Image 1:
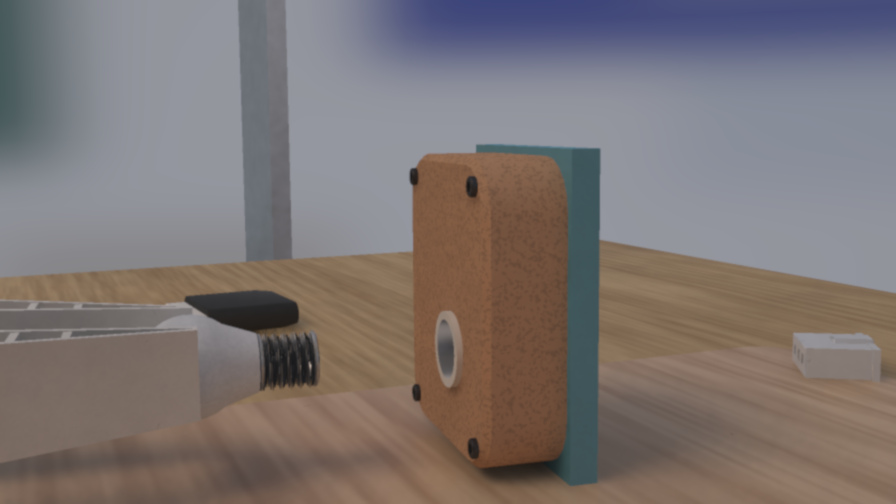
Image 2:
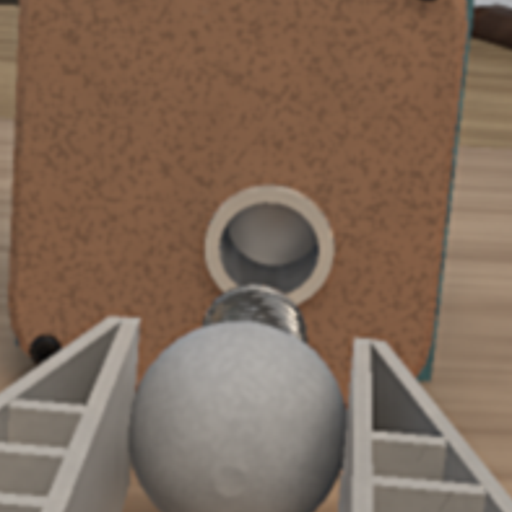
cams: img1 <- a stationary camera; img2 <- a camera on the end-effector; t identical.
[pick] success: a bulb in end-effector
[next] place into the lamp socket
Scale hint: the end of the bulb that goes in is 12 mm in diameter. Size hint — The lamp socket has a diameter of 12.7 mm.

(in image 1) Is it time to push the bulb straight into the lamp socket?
Yes. It's lined up and straight, so slide it straight in.
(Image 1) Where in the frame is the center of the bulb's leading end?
[315, 358]
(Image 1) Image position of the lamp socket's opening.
[445, 349]
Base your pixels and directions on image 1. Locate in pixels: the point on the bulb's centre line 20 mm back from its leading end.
[216, 365]
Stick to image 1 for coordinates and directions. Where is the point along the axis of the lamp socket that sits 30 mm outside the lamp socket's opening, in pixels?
[305, 359]
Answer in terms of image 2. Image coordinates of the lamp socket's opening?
[269, 249]
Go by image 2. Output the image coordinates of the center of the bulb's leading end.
[254, 332]
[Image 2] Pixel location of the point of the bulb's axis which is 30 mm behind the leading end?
[234, 453]
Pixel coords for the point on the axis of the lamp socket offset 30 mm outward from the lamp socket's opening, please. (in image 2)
[253, 340]
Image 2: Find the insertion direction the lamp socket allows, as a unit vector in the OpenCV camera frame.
[0.02, -0.27, 0.96]
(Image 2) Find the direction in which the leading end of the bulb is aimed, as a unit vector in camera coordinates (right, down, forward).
[0.01, -0.27, 0.96]
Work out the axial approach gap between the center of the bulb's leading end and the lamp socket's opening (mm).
27.9 mm
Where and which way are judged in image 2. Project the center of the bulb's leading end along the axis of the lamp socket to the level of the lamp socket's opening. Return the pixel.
[269, 249]
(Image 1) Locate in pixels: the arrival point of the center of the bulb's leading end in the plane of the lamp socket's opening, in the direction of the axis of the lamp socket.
[445, 349]
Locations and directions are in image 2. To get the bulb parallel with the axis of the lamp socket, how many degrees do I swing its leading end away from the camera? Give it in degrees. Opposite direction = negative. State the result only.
0
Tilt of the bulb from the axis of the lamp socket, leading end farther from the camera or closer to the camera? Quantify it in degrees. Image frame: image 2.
0 degrees
